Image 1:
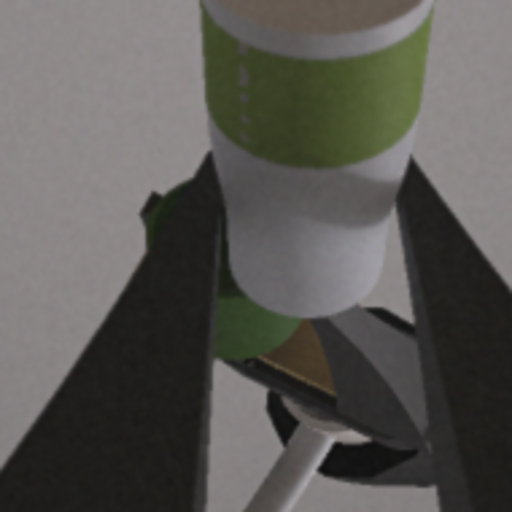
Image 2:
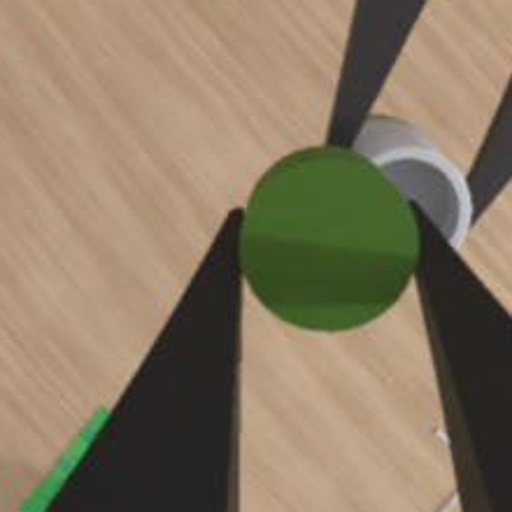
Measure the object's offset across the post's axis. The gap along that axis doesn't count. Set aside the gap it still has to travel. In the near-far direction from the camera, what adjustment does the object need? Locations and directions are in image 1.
Move it nearer the camera.
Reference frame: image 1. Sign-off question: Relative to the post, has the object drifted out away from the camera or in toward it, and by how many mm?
Out away from the camera, 9.5 mm
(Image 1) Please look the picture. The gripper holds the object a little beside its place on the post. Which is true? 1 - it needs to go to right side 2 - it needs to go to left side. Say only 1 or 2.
1
